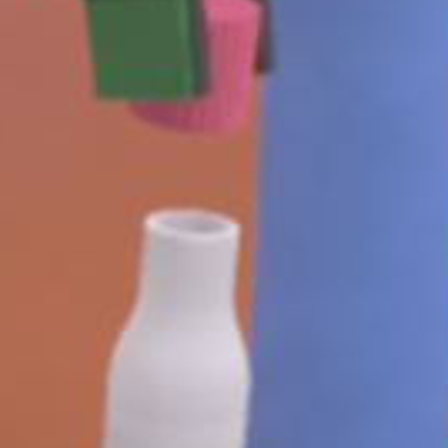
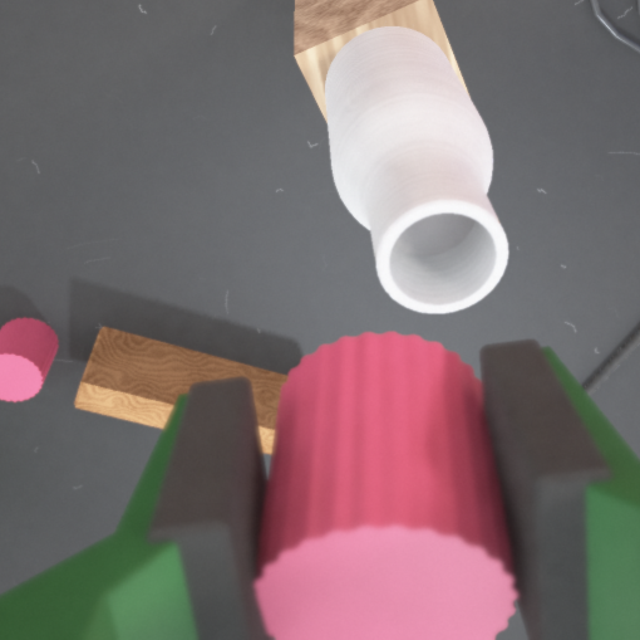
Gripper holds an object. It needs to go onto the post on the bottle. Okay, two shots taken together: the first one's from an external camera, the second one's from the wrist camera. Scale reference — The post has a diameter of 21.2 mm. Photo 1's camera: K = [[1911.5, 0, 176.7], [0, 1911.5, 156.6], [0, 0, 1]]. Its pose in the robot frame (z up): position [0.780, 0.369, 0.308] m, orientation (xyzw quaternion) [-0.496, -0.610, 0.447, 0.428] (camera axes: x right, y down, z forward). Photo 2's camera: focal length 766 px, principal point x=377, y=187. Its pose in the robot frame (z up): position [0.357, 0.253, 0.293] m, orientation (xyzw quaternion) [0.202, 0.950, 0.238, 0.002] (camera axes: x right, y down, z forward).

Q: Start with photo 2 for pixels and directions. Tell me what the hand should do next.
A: Swing the object's rear end 6 deg right and 4 deg to the near side, pivoting on its leading end. Move the object 12.9 mm right and 0.7 mm to the near side. Then guide it straight on.
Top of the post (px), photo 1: x=192, y=223
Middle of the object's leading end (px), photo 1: x=186, y=112
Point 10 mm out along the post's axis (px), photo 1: x=195, y=181
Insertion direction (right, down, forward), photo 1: [-0.08, 0.97, 0.23]
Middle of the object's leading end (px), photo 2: x=382, y=408
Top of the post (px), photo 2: x=443, y=260
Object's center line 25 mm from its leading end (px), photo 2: x=384, y=605
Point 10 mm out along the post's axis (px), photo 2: x=454, y=297
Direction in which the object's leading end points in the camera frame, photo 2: [0.00, -0.54, 0.84]
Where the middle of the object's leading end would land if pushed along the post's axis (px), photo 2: x=364, y=281
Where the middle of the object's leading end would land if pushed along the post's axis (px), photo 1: x=176, y=237
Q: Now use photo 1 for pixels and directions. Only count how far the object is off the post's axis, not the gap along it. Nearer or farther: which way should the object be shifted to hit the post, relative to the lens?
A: Farther
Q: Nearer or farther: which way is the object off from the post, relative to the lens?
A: Nearer
